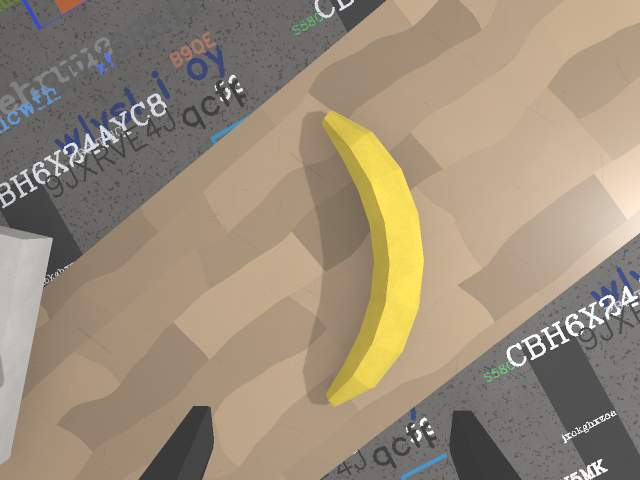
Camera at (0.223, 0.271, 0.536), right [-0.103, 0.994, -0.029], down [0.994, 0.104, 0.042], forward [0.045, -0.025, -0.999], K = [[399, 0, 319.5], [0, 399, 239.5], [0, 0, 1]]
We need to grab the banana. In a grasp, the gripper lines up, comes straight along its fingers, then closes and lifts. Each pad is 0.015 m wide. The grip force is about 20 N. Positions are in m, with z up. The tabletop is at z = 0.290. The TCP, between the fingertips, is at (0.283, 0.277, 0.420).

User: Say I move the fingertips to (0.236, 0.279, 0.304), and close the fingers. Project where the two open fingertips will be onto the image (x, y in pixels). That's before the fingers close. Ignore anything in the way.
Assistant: (281, 247) and (403, 247)

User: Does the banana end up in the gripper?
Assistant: No.

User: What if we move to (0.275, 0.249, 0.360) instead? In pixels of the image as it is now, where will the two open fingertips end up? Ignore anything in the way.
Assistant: (191, 333) and (349, 335)

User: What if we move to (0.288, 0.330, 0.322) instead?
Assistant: (361, 354) and (494, 355)
